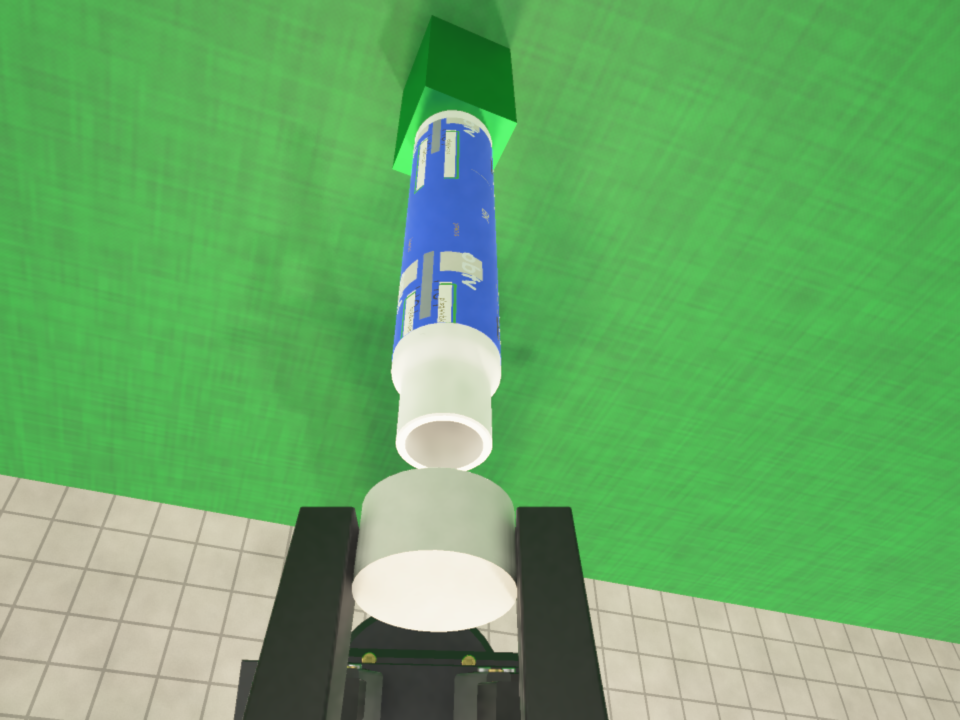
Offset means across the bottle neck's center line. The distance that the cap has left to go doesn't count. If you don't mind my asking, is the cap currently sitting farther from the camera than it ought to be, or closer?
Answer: closer

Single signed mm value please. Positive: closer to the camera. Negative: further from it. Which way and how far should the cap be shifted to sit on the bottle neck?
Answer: -11.8
